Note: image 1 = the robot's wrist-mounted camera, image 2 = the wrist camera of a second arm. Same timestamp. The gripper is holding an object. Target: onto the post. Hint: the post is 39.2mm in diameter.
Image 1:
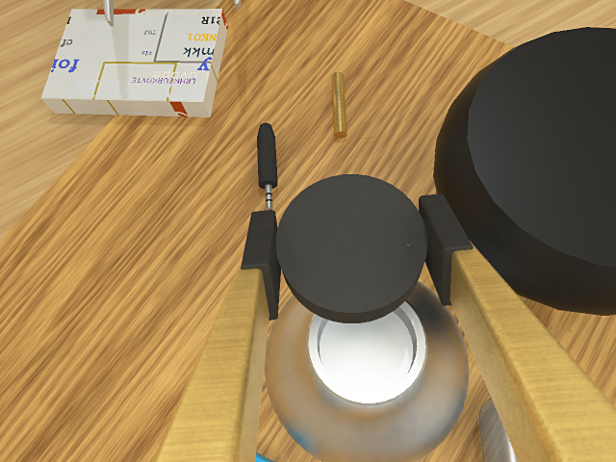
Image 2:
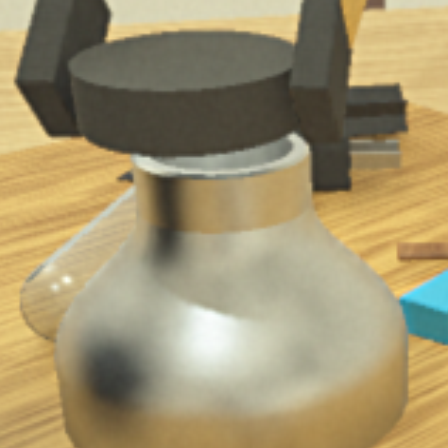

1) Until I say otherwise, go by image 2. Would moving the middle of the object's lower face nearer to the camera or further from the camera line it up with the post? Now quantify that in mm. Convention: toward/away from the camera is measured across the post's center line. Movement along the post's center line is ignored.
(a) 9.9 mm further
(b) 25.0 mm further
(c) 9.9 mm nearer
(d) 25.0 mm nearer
b
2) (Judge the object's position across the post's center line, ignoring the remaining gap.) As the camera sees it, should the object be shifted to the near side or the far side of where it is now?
the far side
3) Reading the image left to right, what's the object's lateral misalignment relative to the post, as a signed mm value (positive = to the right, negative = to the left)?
-4.9 mm
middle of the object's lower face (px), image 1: [350, 255]
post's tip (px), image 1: [366, 341]
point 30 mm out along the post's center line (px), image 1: [368, 322]
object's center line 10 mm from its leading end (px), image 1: [350, 242]
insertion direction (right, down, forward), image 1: [0.10, 0.37, 0.92]
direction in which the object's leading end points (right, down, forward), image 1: [0.09, 0.40, 0.91]
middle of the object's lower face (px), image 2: [195, 120]
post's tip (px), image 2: [221, 147]
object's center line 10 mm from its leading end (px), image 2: [189, 71]
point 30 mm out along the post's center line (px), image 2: [210, 11]
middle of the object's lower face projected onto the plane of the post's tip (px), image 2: [200, 185]
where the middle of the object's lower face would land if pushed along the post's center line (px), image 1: [351, 268]
